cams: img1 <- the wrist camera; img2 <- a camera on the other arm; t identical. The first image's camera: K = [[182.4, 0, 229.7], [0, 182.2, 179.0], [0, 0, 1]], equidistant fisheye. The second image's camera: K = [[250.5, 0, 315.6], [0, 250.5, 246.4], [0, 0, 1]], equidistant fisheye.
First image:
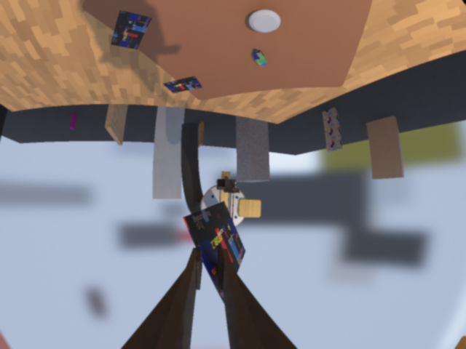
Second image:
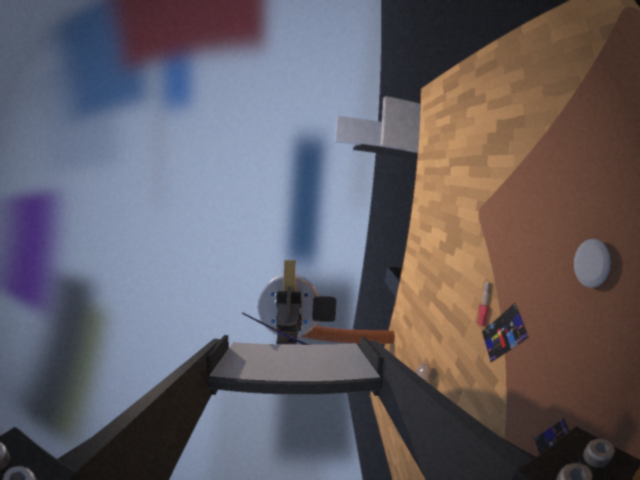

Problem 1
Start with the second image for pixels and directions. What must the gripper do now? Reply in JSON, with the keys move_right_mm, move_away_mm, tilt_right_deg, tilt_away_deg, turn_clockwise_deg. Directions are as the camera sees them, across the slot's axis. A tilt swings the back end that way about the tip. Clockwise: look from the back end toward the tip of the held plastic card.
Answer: {"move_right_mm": 3.0, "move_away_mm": 1.0, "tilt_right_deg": 1, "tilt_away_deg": -18, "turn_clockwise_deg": 26}
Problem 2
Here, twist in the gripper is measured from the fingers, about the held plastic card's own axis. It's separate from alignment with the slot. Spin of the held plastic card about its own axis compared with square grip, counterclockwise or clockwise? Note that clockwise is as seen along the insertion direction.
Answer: Counterclockwise
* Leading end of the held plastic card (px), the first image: x=234, y=226
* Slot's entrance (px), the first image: x=232, y=220
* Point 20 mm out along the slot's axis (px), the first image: x=234, y=224
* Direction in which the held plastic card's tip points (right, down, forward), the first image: [0.21, 0.01, 0.98]
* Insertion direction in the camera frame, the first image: [-0.10, 0.03, 0.99]
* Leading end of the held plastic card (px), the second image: x=288, y=336
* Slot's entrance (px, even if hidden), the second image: x=294, y=348
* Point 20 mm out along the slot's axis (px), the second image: x=294, y=335
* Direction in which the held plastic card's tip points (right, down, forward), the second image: [0.11, -0.34, -0.94]
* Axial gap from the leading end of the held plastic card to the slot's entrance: 13.4 mm
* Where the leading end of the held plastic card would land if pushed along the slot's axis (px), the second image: x=288, y=346
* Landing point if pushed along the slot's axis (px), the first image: x=233, y=223
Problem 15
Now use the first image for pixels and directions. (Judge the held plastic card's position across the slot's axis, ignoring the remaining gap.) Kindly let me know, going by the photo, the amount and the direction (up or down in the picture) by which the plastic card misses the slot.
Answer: Down, 3.0 mm
